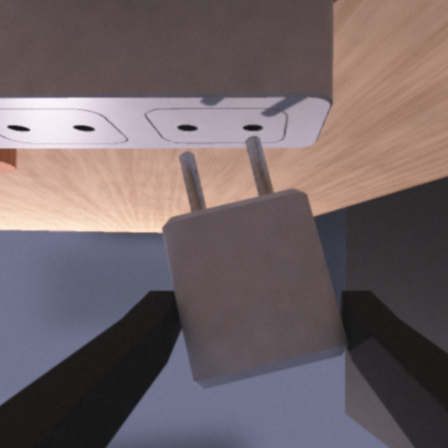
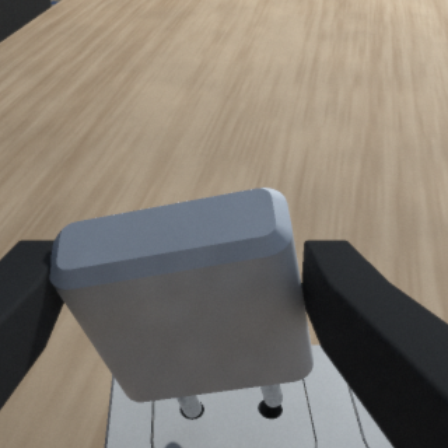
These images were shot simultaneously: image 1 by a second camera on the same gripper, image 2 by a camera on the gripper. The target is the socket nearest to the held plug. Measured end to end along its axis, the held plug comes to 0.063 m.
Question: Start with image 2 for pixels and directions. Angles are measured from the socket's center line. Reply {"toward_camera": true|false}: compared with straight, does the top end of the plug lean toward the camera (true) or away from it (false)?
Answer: {"toward_camera": true}
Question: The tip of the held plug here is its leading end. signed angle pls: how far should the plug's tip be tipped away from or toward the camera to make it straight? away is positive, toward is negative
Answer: -14°
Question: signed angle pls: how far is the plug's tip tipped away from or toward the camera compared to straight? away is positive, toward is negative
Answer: +14°
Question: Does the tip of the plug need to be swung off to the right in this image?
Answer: No.
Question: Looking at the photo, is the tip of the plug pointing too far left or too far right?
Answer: It's pointing too far right.
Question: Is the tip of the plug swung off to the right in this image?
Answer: Yes.
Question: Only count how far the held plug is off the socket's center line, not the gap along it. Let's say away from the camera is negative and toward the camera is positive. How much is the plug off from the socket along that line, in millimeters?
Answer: +3.7 mm
